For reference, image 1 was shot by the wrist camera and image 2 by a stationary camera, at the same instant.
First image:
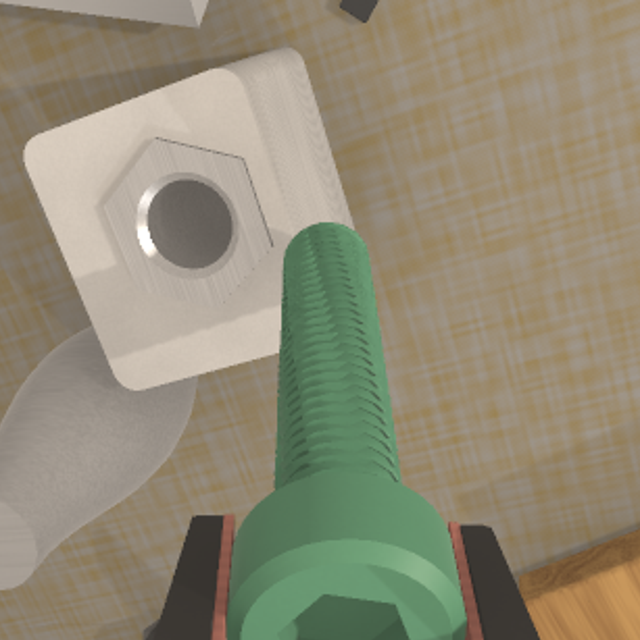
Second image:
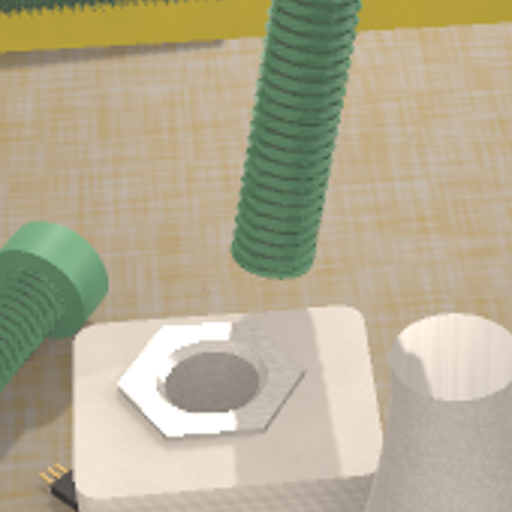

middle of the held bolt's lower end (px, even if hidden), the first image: [326, 262]
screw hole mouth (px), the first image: [187, 226]
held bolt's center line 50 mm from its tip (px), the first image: [331, 370]
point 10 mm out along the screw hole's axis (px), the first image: [175, 236]
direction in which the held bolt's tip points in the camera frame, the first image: [0.02, -0.59, 0.80]
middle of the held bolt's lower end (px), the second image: [271, 258]
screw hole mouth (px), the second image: [211, 376]
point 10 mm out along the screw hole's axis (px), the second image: [208, 342]
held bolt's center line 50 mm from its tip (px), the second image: [304, 66]
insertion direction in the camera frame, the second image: [-0.04, 0.74, 0.68]
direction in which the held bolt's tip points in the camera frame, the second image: [-0.22, 0.81, 0.55]
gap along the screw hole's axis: 7.6 mm
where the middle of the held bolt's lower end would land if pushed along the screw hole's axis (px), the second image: [273, 283]
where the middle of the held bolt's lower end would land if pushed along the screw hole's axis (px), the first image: [331, 254]
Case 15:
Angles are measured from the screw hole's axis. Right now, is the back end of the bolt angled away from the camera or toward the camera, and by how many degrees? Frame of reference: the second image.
Away from the camera, 7 degrees
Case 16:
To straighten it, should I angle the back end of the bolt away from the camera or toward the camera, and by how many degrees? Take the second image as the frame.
Toward the camera, 7 degrees
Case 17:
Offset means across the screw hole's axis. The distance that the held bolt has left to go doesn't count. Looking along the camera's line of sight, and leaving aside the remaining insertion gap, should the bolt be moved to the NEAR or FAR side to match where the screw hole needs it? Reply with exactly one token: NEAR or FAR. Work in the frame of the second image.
NEAR
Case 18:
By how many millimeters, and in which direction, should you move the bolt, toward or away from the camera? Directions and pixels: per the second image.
31.1 mm toward the camera
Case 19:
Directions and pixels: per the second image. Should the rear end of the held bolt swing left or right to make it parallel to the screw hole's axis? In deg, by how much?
left, 11°
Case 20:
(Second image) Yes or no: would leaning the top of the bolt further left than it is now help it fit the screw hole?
yes
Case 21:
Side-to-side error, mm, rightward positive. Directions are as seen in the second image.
15.5 mm
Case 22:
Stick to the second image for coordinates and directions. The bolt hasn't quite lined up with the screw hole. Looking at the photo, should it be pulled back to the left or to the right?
It should be pulled back to the left.
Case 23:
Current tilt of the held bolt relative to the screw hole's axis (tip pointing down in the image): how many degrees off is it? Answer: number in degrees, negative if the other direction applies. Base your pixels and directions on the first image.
-9
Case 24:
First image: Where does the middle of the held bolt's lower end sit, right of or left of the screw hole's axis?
right
